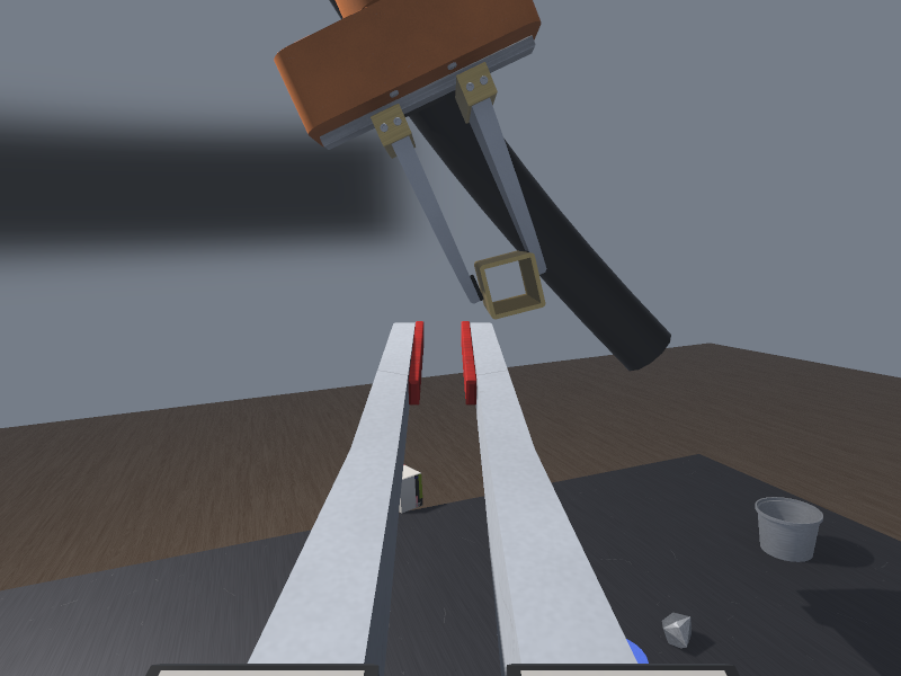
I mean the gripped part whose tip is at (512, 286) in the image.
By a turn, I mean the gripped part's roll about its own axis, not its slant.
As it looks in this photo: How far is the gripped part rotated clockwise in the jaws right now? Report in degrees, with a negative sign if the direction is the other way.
10
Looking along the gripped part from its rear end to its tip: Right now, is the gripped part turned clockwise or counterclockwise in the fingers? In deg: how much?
10° counterclockwise
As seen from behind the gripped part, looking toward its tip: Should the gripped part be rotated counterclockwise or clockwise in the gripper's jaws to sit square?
clockwise
